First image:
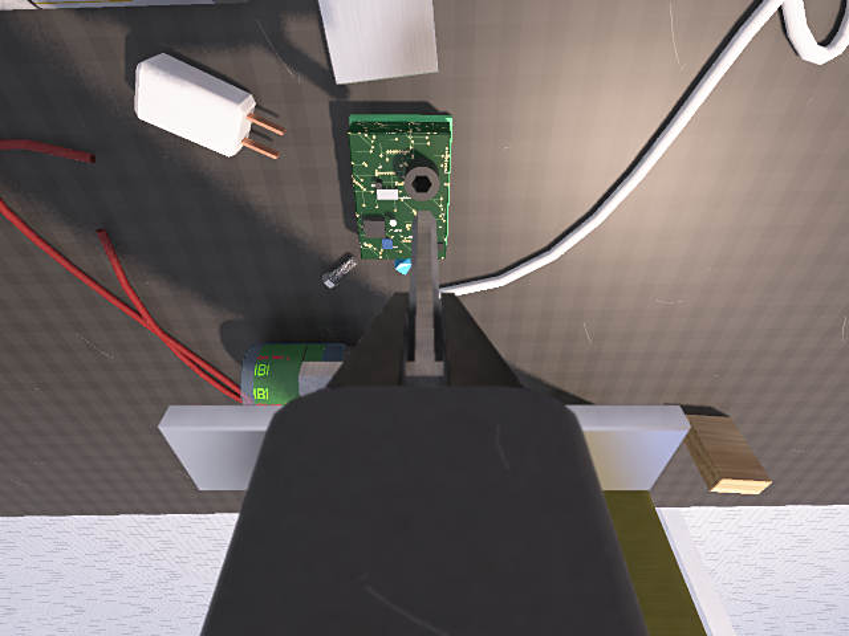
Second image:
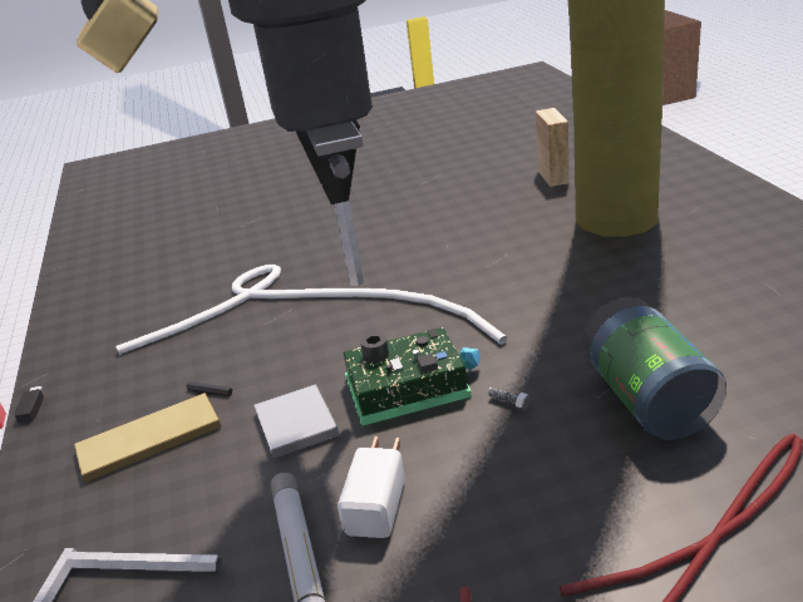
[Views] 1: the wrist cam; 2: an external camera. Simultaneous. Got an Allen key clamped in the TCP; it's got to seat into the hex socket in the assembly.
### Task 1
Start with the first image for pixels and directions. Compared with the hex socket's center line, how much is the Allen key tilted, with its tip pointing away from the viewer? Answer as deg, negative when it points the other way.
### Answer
1

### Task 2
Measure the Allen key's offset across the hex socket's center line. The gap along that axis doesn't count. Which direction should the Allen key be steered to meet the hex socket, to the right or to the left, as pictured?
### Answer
It should be steered to the left.

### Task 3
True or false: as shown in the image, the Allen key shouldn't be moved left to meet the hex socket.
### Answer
False

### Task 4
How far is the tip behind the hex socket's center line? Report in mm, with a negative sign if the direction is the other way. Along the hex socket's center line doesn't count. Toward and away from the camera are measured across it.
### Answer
-3.8

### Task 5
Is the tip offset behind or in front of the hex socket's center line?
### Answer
in front
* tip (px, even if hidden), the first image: [424, 219]
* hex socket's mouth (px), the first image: [421, 184]
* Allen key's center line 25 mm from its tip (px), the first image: [424, 252]
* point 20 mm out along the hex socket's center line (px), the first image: [421, 203]
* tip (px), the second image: [356, 283]
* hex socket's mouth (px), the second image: [373, 339]
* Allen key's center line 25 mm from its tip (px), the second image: [350, 247]
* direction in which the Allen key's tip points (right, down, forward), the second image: [0.13, 0.84, 0.53]
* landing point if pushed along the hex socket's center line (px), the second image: [367, 340]
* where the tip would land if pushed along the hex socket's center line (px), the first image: [424, 176]
